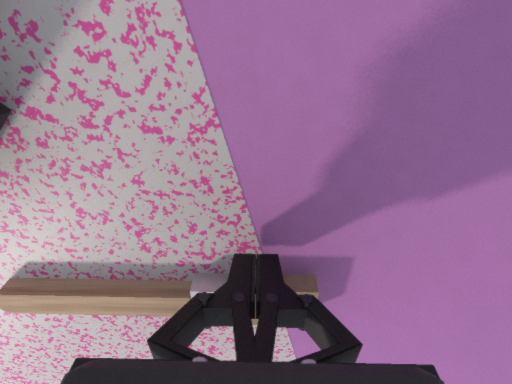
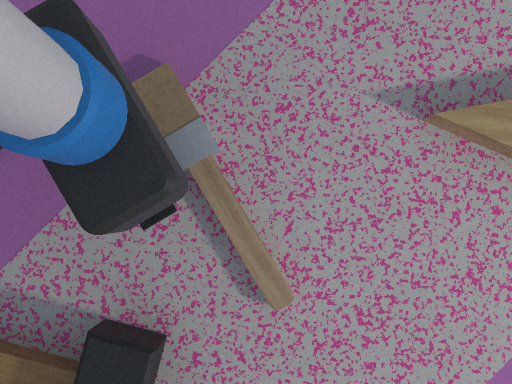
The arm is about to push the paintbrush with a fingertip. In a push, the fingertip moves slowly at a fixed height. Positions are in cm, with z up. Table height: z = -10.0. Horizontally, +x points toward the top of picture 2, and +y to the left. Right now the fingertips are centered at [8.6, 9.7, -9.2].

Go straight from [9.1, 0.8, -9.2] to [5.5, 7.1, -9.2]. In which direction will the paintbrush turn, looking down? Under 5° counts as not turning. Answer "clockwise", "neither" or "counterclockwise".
counterclockwise
